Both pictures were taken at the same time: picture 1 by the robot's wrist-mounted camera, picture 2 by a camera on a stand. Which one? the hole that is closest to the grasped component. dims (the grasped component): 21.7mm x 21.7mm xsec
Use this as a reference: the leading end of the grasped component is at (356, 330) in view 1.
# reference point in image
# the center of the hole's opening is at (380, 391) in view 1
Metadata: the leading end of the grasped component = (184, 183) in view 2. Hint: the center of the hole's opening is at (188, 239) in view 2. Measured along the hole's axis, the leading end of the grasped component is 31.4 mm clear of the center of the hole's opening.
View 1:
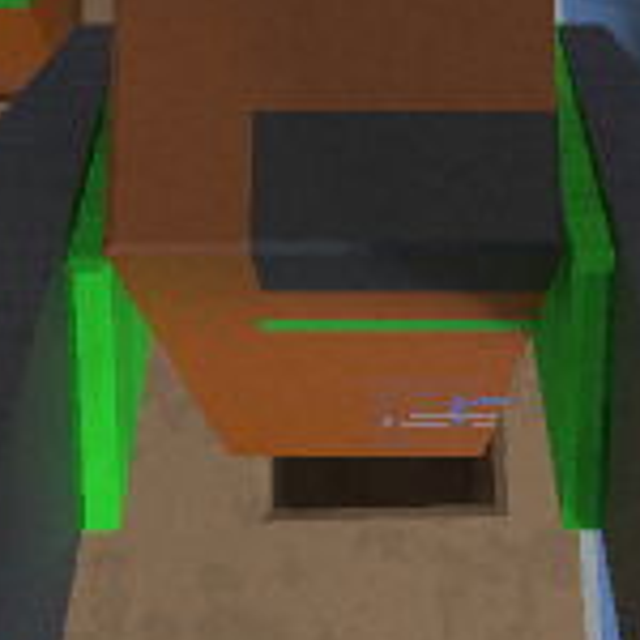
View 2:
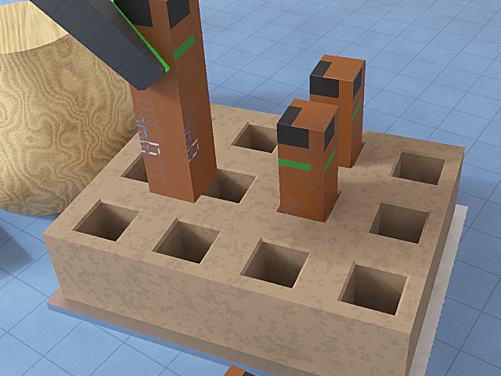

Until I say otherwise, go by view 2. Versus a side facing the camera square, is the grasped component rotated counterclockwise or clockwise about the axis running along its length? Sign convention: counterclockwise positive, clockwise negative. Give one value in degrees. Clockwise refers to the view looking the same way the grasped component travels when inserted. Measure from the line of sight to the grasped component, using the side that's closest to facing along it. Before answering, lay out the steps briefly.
Across its leading end, its midline runs from (163, 178) to (205, 188)
Square to the camera, that would run from (160, 187) to (208, 180)
So it's rolled about 34° clockwise
Answer: -34
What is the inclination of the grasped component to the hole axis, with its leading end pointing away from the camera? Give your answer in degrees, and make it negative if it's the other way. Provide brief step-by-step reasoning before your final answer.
If it were straight, the grasped component would be seen about 52° from end-on
It's seen about 53° from end-on
Its tail end leans 53 - 52 = 1° away from the camera, so its leading end points toward the camera
Answer: -1
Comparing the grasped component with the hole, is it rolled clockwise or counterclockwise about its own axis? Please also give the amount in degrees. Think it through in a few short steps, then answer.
Across its leading end, its midline runs from (163, 178) to (205, 188)
Matched to the hole, that would run from (163, 179) to (205, 188)
So it's rolled about 1° clockwise
Answer: Clockwise, 1 degree
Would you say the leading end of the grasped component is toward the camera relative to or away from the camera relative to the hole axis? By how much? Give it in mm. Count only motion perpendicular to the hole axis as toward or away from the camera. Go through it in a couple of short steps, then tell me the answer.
Leading end at (184, 183), hole at (188, 239)
Gap along the axis ≈ 31.4 mm
Pushed straight in, it lands at (192, 236)
Its miss has a component of 2.2 px away from the camera
Scale that way ≈ 1.46 px/mm
Offset = 2.2 / 1.46 = 1.5 mm
Answer: Away, 1.5 mm
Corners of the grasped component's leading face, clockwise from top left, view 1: (240, 214), (471, 213), (476, 451), (236, 452)
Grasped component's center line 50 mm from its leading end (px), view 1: (346, 205)
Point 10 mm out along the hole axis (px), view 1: (381, 377)
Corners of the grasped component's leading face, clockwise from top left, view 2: (175, 165), (216, 175), (194, 203), (151, 192)
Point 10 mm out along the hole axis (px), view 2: (185, 223)
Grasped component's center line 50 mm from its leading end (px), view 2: (169, 82)
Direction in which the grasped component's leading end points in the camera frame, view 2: [0.06, 0.79, 0.61]
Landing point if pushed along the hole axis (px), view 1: (355, 381)
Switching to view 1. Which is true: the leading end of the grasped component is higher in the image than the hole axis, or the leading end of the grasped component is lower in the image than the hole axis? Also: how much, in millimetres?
Higher, 1.0 mm
